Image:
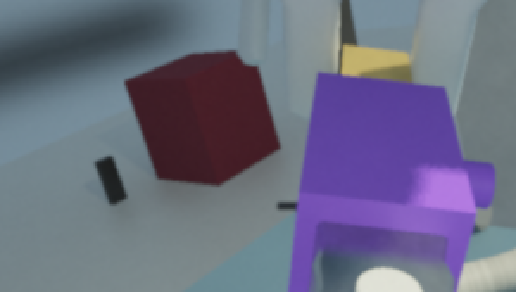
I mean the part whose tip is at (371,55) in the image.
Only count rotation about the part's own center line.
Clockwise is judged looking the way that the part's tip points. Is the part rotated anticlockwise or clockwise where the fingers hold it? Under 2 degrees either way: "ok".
Clockwise
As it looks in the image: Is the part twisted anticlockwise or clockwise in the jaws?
Clockwise
